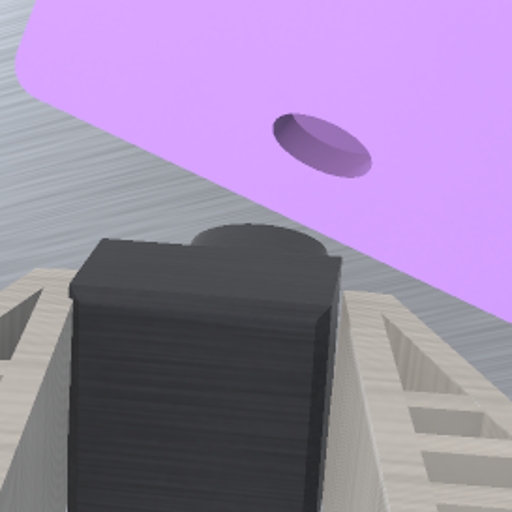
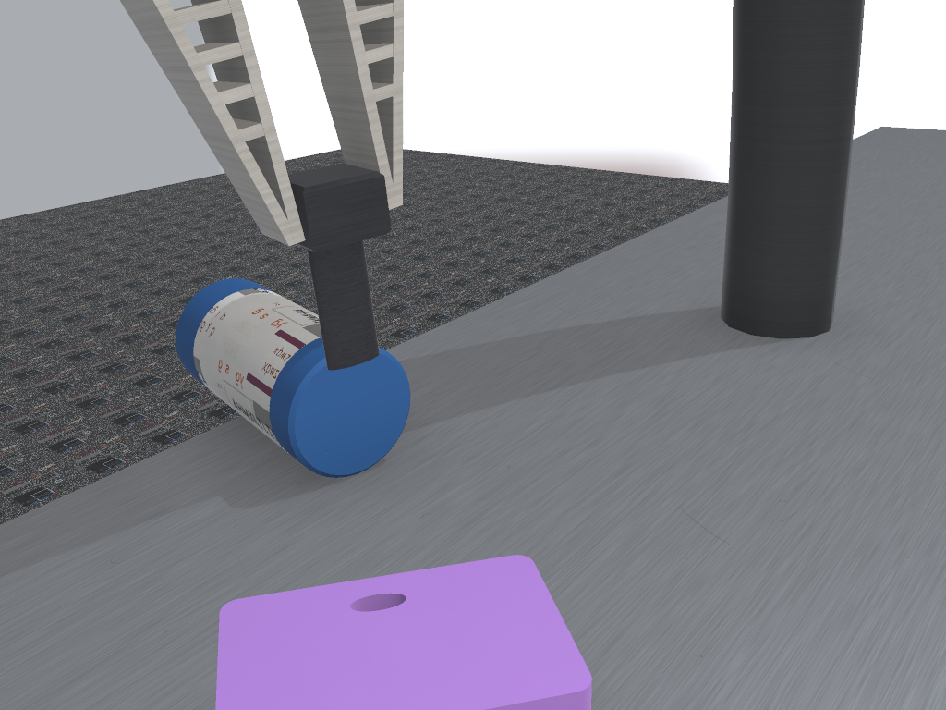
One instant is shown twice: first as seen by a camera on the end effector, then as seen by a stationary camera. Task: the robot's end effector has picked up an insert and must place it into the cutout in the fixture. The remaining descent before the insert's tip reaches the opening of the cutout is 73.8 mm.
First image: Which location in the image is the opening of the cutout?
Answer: (322, 145)

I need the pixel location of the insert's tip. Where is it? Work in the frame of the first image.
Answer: (258, 250)

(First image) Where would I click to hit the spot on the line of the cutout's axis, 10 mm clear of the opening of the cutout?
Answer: (312, 159)

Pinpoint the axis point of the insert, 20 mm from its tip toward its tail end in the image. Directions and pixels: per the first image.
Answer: (233, 314)

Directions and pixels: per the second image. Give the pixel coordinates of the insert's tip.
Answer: (353, 361)

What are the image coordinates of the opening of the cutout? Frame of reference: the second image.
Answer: (378, 602)

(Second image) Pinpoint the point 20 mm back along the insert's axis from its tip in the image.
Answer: (341, 281)

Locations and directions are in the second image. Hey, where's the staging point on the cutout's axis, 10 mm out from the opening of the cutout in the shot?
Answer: (375, 571)

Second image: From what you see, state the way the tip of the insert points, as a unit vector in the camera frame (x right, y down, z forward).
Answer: [0.10, 0.92, 0.38]

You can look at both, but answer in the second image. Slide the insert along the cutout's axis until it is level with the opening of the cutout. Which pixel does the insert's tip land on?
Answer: (374, 614)

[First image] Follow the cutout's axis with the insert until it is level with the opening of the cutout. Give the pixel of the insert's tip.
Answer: (346, 119)

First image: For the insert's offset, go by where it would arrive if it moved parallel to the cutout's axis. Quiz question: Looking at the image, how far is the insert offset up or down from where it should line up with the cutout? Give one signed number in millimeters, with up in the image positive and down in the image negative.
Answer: +3.9 mm

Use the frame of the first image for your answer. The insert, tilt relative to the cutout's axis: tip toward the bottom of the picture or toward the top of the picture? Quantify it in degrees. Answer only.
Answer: Up, 2°

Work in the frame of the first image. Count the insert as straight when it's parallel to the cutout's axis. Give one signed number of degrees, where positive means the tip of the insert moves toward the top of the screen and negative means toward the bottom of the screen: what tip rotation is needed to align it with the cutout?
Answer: -2

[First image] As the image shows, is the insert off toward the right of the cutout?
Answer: Yes

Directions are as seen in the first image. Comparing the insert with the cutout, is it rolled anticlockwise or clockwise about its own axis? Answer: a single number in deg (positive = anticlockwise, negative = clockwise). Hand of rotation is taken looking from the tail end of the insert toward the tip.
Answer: 21

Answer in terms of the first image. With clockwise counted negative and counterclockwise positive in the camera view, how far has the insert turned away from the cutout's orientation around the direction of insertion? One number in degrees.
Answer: +21°

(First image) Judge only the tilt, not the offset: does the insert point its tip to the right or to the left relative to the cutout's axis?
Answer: Left
